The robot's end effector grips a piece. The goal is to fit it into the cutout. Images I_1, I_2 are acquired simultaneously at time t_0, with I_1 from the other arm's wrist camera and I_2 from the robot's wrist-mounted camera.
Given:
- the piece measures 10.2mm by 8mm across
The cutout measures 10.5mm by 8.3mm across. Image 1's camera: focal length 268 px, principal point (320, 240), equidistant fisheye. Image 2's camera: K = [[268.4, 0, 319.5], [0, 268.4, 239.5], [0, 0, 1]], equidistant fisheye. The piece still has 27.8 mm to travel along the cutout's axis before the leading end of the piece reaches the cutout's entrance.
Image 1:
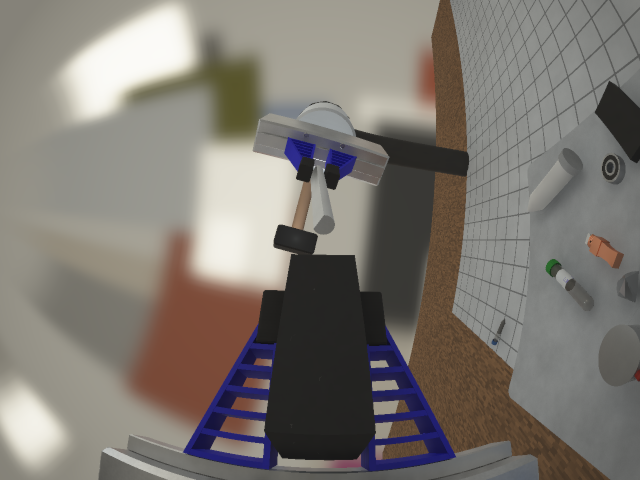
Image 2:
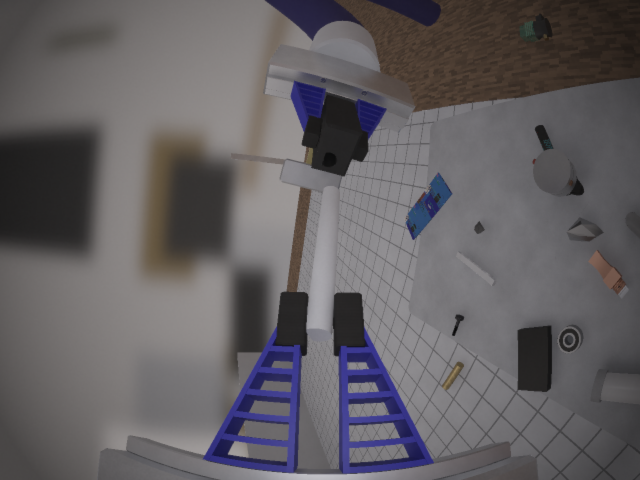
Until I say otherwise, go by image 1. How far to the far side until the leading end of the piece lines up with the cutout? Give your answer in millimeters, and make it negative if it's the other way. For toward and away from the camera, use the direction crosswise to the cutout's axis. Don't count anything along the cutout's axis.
4.9

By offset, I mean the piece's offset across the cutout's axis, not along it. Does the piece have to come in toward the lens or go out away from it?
out

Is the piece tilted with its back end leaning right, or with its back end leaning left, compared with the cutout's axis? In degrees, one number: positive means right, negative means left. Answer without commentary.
-4

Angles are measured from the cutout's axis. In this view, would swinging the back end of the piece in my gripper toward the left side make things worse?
Yes

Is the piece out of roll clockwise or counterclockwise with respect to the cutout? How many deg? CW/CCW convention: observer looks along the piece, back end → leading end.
Counterclockwise, 34°

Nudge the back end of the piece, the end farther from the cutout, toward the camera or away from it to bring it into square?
Toward the camera

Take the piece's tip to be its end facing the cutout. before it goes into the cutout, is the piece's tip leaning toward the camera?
yes
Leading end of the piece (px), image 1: (323, 225)
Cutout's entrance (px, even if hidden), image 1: (315, 272)
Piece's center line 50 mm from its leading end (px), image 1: (318, 187)
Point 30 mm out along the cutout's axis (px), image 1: (317, 231)
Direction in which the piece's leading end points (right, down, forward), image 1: [0.05, 0.52, -0.85]
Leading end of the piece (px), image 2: (330, 193)
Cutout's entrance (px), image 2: (328, 160)
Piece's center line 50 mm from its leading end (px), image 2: (324, 261)
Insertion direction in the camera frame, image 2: [0.03, -0.73, 0.69]
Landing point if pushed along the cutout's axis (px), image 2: (330, 167)
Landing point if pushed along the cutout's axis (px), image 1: (323, 262)
